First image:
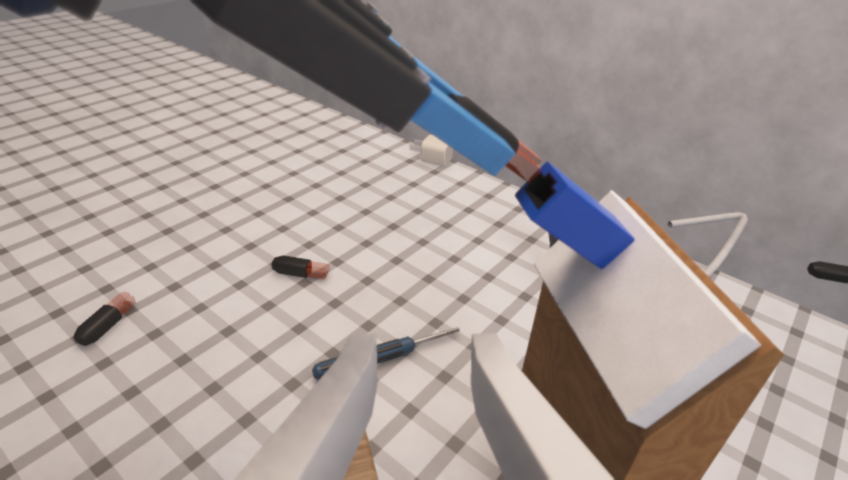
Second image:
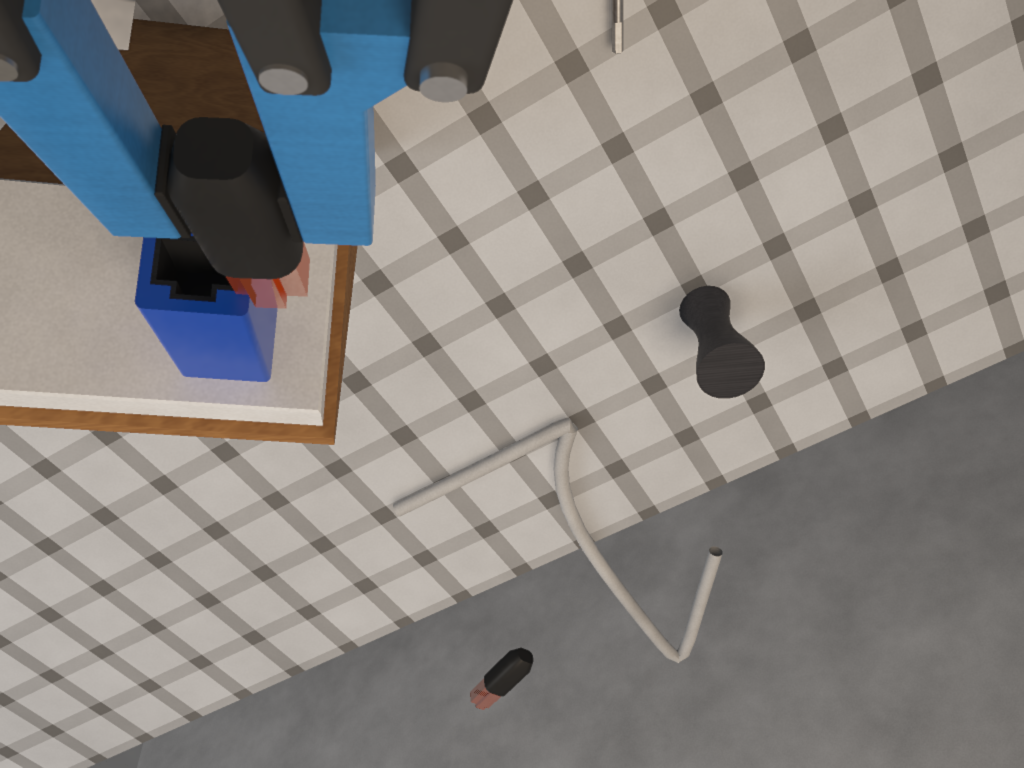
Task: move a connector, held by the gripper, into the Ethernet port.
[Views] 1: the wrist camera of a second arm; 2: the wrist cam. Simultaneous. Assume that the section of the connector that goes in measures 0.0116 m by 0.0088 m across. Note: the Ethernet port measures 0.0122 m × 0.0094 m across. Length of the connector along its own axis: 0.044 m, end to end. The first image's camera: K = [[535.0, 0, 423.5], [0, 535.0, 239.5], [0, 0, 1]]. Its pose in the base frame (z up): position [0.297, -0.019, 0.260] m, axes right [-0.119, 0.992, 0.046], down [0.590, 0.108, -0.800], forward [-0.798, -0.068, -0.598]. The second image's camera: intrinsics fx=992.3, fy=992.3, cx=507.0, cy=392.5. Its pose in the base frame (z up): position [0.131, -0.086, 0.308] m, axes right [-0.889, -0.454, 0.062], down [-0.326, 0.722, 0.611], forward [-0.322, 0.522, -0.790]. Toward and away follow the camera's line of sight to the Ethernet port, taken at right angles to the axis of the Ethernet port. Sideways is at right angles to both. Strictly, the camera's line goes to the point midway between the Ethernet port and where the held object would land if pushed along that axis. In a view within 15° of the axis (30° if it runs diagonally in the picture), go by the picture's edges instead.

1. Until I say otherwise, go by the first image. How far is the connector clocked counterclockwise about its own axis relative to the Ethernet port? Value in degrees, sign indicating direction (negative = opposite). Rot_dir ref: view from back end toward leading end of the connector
+1

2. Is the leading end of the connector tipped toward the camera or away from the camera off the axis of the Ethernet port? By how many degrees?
away, 5°

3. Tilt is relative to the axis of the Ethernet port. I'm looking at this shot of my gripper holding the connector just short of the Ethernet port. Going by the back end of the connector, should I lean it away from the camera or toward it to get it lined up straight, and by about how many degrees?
Away from the camera, 5°

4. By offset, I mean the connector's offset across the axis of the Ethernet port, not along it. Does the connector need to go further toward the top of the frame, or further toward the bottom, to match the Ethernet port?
Further toward the bottom

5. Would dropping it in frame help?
Yes

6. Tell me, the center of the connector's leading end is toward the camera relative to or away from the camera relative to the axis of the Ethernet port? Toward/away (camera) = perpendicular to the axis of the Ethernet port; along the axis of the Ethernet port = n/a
away
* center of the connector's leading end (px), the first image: (528, 168)
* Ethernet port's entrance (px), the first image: (539, 190)
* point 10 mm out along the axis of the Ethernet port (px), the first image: (521, 176)
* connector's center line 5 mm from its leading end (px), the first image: (520, 162)
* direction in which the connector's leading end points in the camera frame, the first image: [0.72, 0.37, 0.59]
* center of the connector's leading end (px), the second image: (273, 276)
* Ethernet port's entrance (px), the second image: (197, 262)
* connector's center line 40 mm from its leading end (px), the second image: (220, 164)
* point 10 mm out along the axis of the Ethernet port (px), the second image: (187, 238)
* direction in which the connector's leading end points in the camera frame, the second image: [-0.06, 0.24, 0.97]
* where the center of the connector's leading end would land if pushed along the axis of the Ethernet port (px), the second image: (273, 278)
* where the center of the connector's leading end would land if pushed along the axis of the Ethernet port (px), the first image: (529, 169)

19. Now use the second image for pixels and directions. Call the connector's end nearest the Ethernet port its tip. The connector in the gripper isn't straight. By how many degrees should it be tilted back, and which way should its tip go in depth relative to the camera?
2°, tip away from the camera
